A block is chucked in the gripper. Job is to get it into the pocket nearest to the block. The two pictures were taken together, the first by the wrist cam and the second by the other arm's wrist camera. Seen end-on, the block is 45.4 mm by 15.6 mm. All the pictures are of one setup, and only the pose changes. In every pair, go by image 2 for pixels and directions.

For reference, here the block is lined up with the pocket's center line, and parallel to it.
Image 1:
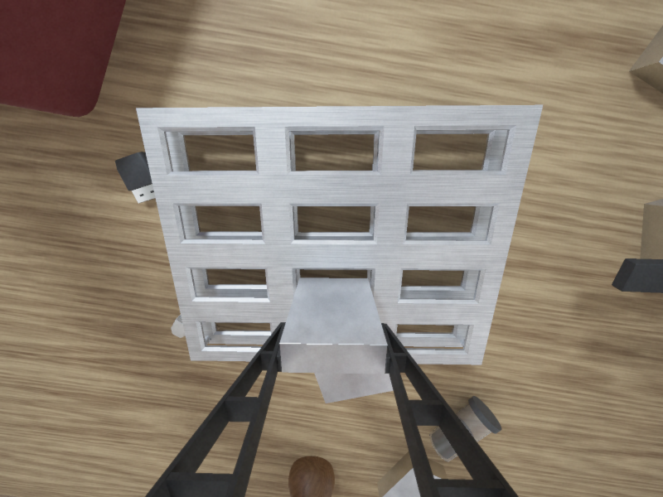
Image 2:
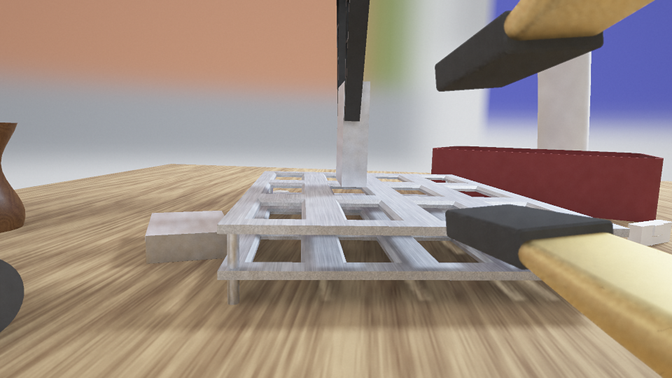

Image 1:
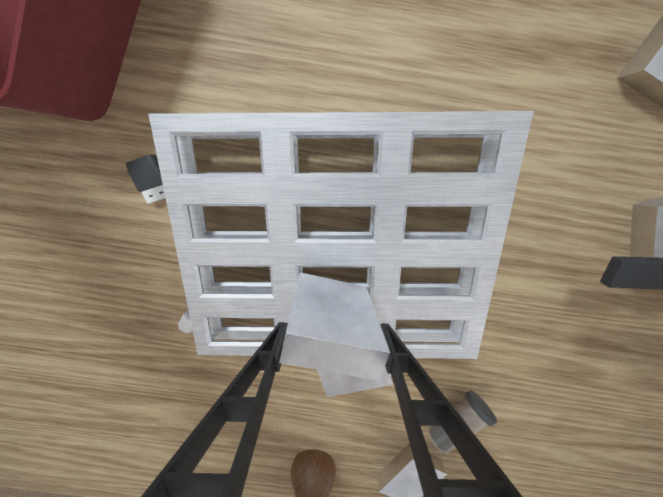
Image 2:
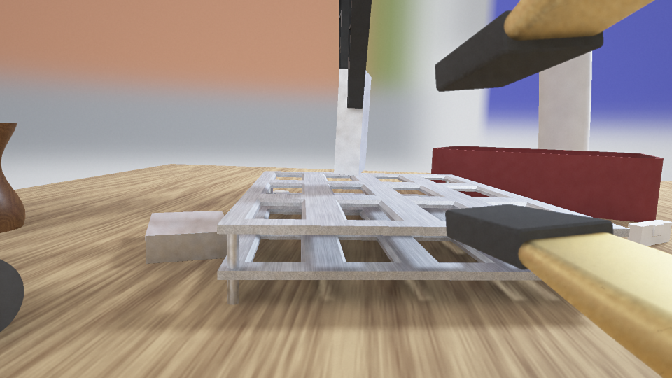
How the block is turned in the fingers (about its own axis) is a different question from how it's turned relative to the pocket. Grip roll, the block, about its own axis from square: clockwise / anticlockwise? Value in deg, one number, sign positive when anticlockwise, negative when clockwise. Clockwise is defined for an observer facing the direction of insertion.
-13.4

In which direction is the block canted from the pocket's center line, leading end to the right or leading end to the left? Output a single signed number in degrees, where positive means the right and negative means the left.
-1.6

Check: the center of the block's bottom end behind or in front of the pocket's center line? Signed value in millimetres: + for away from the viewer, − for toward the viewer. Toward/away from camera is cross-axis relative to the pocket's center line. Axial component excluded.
+3

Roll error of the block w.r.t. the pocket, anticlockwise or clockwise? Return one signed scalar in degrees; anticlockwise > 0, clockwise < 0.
-13.4

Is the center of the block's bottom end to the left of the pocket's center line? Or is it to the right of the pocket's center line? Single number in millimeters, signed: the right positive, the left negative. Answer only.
0

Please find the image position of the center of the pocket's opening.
(349, 188)
